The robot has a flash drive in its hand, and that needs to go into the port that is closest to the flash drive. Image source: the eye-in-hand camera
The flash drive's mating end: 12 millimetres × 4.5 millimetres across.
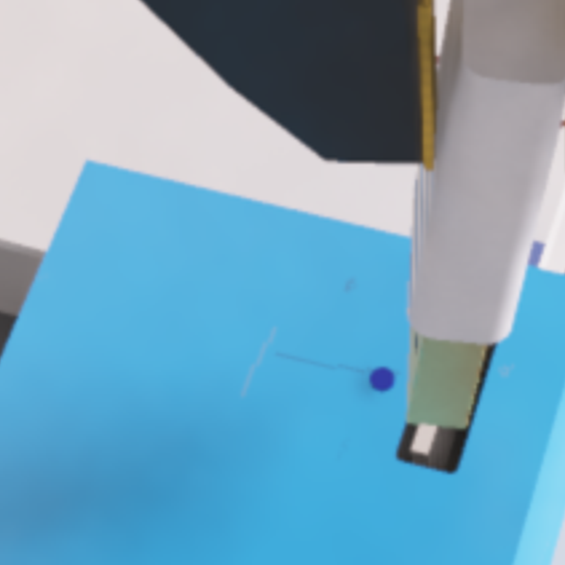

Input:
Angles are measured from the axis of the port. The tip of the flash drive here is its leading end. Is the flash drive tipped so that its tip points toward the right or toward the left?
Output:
Its tip points toward the left.

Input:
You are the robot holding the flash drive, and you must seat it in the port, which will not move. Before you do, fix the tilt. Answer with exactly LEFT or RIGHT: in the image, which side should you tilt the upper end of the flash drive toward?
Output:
LEFT

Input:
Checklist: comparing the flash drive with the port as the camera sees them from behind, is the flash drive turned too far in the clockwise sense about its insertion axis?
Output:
No

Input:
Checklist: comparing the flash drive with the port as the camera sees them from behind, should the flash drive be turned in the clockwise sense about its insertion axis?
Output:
Yes

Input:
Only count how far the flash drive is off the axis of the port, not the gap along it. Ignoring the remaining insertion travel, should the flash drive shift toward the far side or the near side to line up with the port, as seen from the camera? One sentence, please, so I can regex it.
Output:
It should shift toward the far side.

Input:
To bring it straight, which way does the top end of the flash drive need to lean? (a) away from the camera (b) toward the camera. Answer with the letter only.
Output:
b

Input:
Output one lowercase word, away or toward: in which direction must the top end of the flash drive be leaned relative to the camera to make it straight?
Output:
toward
